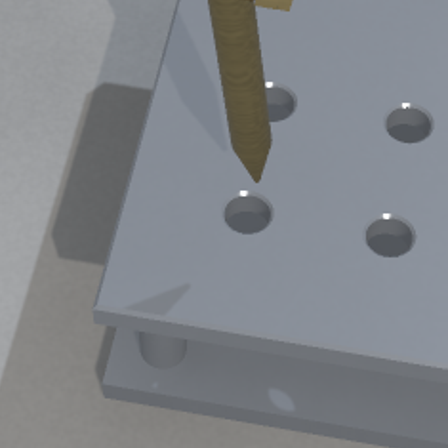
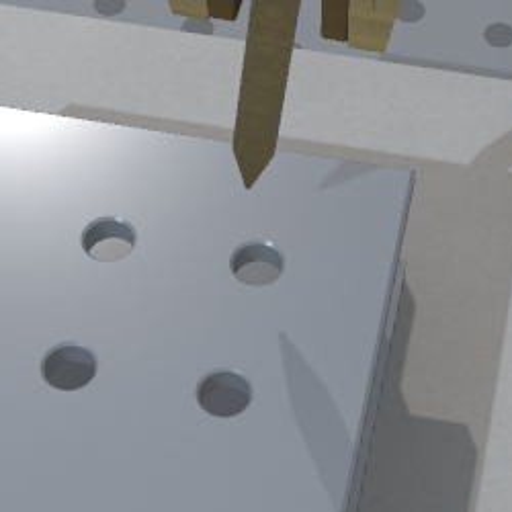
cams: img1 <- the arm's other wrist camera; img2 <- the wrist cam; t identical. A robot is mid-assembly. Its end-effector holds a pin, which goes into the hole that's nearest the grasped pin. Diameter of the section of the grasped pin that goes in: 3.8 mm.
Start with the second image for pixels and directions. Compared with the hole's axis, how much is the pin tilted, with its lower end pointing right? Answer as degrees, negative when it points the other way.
-6.8
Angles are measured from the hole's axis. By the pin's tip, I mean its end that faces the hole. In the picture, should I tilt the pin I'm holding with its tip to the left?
No
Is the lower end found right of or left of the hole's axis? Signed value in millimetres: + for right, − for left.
-0.6
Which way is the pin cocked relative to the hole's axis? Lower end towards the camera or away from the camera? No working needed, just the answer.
Away
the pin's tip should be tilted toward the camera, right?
yes
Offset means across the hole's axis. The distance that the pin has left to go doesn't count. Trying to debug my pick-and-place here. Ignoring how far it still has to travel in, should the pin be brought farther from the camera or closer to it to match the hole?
Closer
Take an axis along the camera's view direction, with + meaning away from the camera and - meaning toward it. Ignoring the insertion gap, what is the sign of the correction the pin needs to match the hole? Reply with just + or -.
-
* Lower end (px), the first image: (257, 180)
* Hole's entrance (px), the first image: (247, 212)
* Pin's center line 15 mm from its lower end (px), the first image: (241, 71)
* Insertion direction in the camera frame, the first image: [0.00, 0.46, 0.89]
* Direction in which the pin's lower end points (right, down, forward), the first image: [0.12, 0.49, 0.86]
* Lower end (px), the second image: (248, 186)
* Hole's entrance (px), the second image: (257, 262)
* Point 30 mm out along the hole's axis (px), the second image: (248, 34)
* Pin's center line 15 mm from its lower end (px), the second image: (264, 76)
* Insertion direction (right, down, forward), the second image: [0.00, 0.46, 0.89]
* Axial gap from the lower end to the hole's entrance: 8.4 mm
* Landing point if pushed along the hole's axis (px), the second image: (250, 242)
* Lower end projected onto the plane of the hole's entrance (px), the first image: (254, 231)
